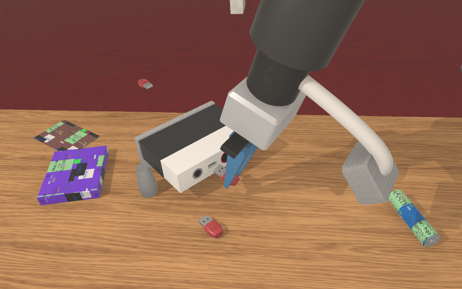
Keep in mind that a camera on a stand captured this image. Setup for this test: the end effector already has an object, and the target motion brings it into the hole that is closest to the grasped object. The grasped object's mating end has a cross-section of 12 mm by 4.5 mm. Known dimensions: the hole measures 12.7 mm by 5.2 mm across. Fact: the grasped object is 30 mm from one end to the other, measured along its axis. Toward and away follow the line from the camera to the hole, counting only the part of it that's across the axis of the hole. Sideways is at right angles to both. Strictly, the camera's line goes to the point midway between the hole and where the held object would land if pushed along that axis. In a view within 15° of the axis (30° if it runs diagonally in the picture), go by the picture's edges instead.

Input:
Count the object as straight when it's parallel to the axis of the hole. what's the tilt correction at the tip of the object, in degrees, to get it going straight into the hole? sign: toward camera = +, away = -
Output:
-26°

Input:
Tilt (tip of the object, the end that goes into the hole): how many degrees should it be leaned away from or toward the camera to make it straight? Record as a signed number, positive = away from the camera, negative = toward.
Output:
26°
